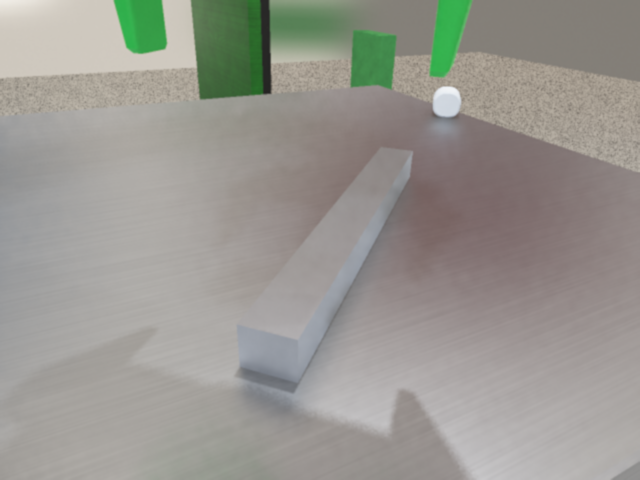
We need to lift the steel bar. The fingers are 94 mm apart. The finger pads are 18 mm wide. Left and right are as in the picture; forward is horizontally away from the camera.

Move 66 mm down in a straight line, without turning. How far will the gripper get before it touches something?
All the way
